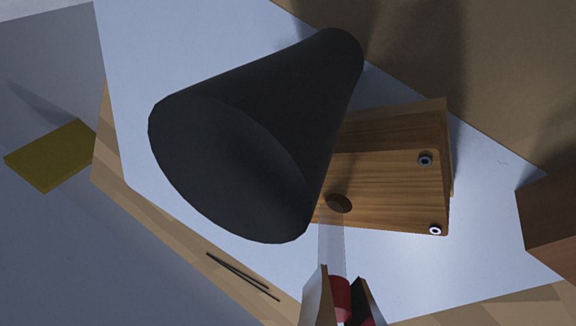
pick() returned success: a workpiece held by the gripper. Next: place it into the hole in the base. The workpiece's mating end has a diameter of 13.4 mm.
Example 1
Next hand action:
Swing the workpiece's rear end 19° left and 5° away from the camera, pivoting on its tip. Move the workpiece 3 mm right and 3 mm toward the camera. Then push it straight in.
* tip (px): (330, 207)
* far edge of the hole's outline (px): (334, 211)
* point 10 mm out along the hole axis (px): (333, 216)
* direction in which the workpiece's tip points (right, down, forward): [0.11, -0.64, 0.76]
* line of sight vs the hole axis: 50°
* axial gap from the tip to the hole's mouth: 3 mm
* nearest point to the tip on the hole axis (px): (336, 207)
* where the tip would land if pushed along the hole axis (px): (332, 203)
